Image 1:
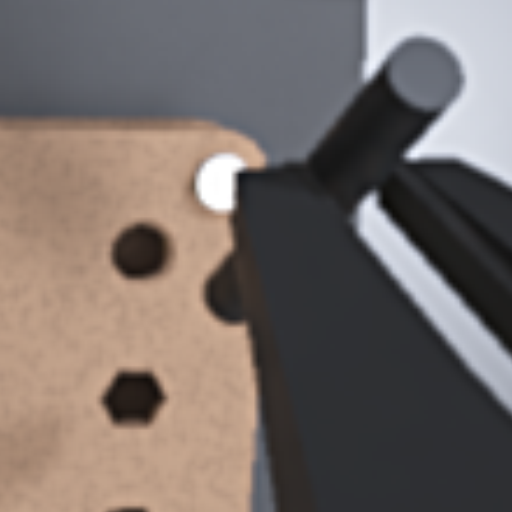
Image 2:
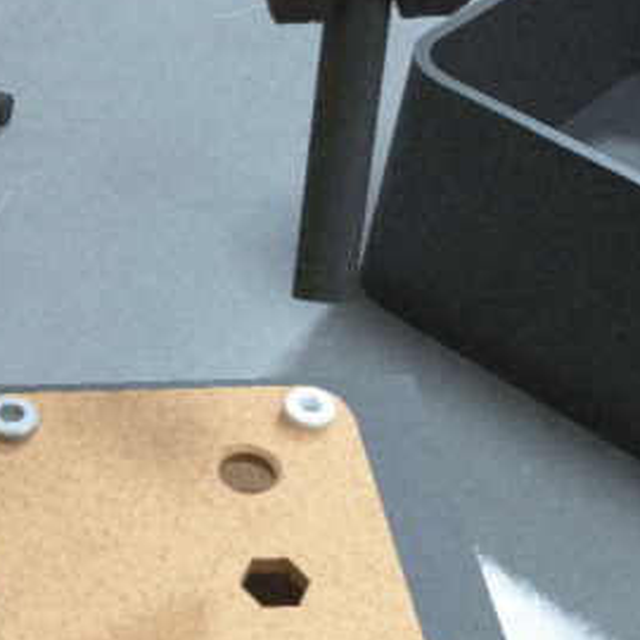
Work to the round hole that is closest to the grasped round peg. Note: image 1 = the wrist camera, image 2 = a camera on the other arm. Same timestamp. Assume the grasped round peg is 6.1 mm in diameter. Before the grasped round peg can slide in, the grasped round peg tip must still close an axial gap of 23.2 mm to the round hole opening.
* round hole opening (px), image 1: (141, 254)
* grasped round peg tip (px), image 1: (233, 295)
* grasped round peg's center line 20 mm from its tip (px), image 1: (307, 211)
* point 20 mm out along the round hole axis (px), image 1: (182, 290)
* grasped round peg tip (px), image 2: (322, 299)
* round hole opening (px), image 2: (247, 468)
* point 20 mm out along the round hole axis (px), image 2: (275, 326)
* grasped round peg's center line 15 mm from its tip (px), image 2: (342, 138)
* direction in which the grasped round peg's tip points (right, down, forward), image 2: [-0.08, 0.95, 0.31]
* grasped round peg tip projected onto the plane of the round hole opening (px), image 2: (284, 467)
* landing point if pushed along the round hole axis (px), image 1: (179, 253)
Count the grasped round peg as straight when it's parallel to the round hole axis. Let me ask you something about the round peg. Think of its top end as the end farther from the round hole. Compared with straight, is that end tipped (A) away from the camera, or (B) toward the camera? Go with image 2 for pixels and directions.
A
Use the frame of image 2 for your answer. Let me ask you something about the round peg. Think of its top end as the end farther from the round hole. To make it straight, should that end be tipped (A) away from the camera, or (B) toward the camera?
B
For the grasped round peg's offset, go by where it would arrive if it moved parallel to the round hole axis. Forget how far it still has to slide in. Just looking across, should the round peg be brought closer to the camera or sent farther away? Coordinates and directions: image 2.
closer
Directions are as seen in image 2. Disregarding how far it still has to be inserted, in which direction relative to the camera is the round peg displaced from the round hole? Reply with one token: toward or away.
away
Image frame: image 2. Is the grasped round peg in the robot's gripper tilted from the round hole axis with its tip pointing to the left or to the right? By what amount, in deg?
5° right
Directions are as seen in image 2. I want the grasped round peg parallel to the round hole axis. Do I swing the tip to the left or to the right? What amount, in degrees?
5° left
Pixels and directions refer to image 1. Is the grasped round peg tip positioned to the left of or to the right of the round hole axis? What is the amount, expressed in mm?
4 mm right
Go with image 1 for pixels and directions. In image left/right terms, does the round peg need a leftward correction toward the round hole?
Yes
